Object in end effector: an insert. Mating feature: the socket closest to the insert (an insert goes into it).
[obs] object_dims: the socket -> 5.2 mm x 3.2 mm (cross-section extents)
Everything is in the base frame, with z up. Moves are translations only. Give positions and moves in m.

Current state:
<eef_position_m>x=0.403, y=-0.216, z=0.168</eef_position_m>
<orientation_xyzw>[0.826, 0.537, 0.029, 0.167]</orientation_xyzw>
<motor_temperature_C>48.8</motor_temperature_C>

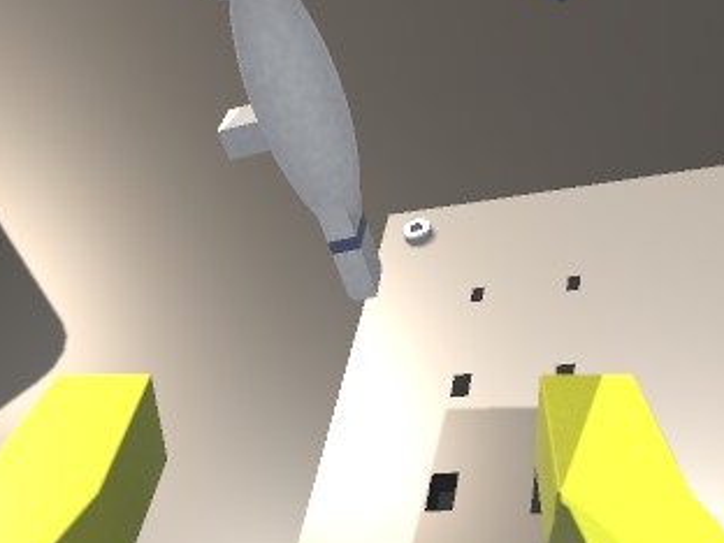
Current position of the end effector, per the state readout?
x=0.403, y=-0.216, z=0.168
